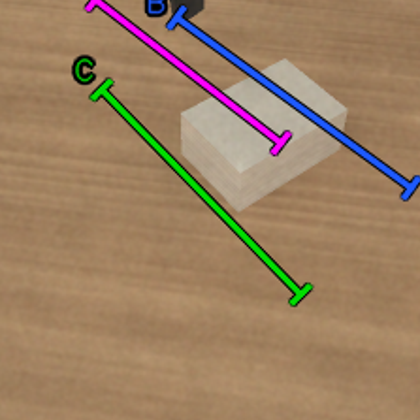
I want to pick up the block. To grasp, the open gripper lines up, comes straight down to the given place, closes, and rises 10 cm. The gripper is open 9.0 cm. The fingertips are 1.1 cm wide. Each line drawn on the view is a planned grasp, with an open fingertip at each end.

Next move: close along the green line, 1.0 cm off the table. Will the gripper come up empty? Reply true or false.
true
